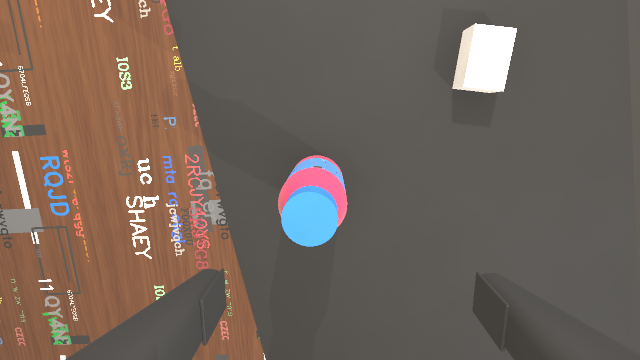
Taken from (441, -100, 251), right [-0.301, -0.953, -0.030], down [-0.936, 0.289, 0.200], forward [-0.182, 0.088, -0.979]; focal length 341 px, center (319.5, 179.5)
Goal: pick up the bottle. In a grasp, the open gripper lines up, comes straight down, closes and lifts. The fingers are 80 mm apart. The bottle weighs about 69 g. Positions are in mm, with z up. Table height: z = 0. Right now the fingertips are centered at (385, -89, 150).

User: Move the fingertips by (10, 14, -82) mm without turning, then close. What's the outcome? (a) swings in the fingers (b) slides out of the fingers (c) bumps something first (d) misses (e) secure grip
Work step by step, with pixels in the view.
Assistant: Open fingertips: (239, 203) and (382, 204)
Their height above the table: 68 mm
Way in: clear.
The fingers overlap it by 24 mm from their tips.
Width at the pads: 34 mm
Once gripped, the pads press on it about 25° from head-on.
Weight: about 69 g
Center of mass: (314, 194), 1 mm horizontally from the middle of where it's gripped
The pads can hold that.
Answer: e

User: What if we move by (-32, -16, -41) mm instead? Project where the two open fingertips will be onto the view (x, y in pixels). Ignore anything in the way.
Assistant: (309, 293) and (486, 296)

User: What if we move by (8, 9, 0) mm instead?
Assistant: (192, 273) and (441, 277)

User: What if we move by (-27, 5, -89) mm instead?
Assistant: (277, 254) and (412, 255)
